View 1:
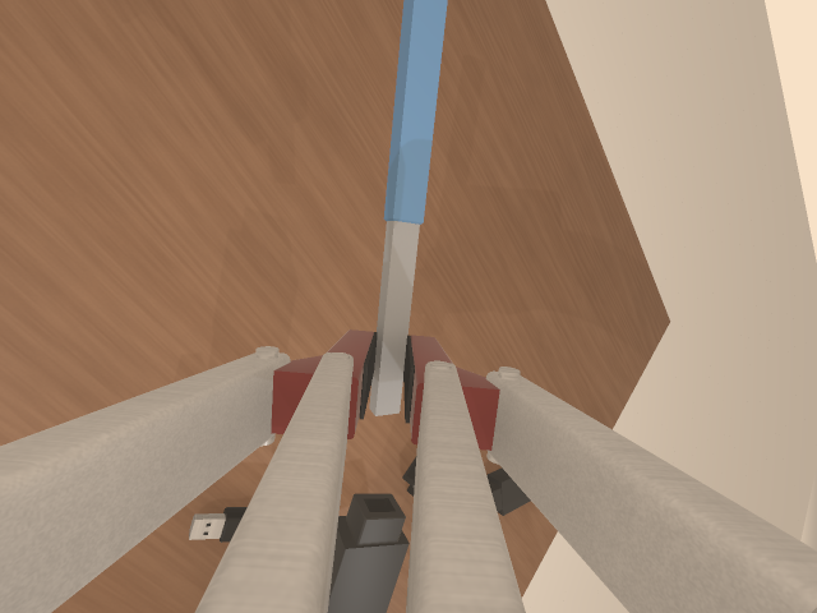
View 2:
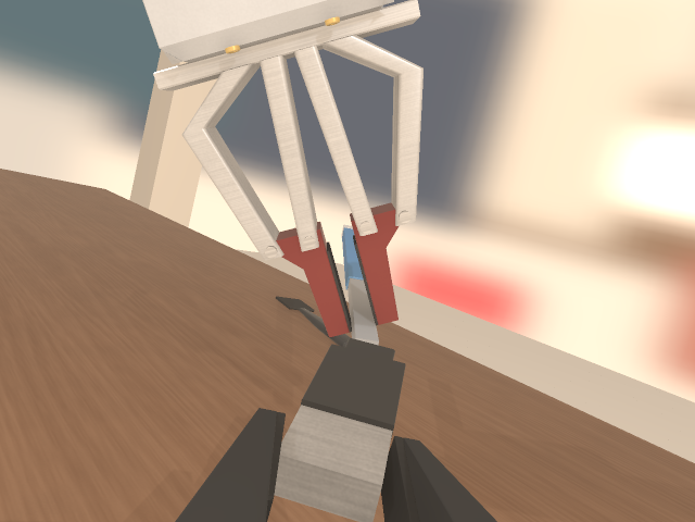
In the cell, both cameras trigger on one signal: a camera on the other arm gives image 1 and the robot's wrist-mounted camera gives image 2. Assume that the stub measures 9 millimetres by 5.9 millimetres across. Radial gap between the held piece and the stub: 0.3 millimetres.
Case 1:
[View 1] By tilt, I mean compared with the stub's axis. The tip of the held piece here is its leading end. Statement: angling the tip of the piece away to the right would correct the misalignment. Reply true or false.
false

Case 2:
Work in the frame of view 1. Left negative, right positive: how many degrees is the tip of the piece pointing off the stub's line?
12°

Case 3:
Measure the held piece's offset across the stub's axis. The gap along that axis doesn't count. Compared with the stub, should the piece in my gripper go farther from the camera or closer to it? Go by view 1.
It should go farther from the camera.

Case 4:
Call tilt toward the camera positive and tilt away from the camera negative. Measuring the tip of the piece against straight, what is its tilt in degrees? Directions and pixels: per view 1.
-6°

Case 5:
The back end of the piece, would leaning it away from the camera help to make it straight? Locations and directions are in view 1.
Yes

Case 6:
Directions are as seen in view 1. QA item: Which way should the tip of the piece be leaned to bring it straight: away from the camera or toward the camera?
The tip should be leaned 6° toward the camera.

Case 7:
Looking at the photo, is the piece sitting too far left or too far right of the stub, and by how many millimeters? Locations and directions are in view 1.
Too far right, 2 mm
